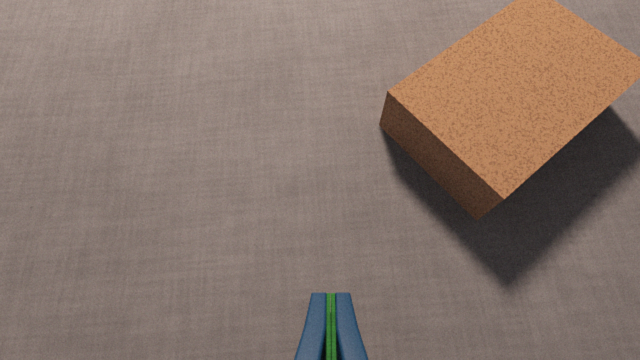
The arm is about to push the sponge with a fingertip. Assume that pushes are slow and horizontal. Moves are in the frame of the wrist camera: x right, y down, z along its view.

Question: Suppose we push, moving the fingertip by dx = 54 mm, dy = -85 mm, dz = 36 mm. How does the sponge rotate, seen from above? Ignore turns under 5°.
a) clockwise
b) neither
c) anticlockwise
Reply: a
